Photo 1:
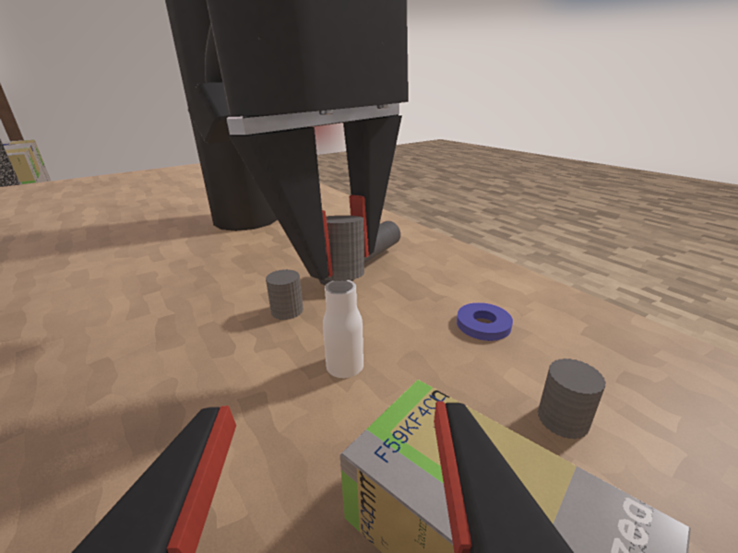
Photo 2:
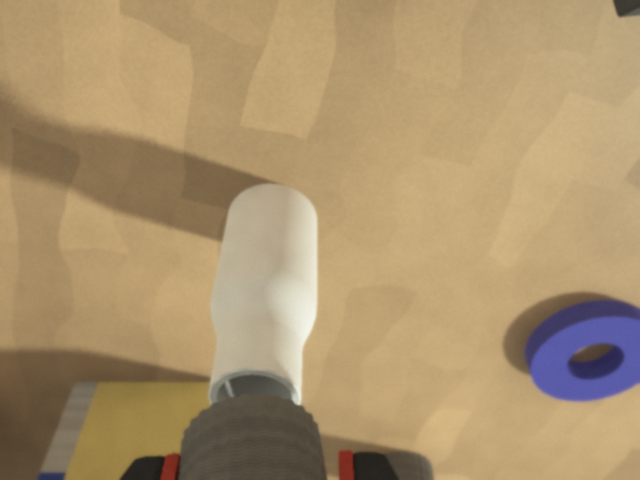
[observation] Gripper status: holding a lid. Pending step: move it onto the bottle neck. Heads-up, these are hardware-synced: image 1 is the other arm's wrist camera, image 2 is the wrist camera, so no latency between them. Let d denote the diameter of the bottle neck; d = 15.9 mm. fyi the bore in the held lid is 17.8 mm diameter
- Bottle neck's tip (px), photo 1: x=340, y=286
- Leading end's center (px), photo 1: x=341, y=273
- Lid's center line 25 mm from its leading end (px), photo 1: x=339, y=223
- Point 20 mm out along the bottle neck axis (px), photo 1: x=338, y=250
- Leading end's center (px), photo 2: x=251, y=442
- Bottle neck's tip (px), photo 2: x=254, y=399
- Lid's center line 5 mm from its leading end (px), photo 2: x=252, y=468
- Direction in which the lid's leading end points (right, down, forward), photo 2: [-0.13, -0.53, 0.84]
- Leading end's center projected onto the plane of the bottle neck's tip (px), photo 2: x=255, y=404
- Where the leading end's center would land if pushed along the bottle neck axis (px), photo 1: x=342, y=287
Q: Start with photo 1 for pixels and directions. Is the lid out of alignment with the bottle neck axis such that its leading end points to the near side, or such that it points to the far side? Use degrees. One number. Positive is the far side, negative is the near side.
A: -9
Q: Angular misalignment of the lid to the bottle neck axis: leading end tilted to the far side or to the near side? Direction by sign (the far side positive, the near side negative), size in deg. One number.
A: -9
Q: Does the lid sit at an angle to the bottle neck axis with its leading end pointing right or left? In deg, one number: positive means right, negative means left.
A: -1
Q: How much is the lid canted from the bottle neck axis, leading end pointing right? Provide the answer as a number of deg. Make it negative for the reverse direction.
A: -1
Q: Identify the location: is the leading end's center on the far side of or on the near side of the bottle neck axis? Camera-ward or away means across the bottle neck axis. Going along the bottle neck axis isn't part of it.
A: Near side
